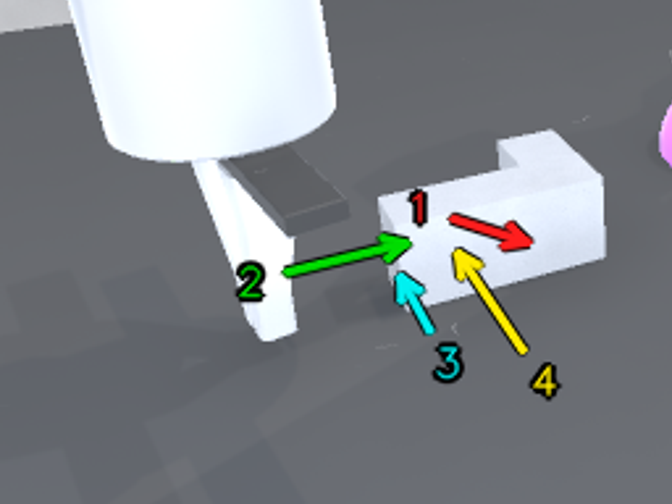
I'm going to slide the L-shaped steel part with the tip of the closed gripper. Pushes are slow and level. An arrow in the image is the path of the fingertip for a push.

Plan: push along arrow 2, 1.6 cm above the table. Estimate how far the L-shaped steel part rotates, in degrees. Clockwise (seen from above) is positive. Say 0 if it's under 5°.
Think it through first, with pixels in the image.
The push goes from [287, 272] to [405, 243].
In the image, it goes mostly right.
The center of mass is at [507, 217].
The push's line passes through the center of mass.
Pushing right, through the center of mass, slides it with almost no turn.
Answer: 0
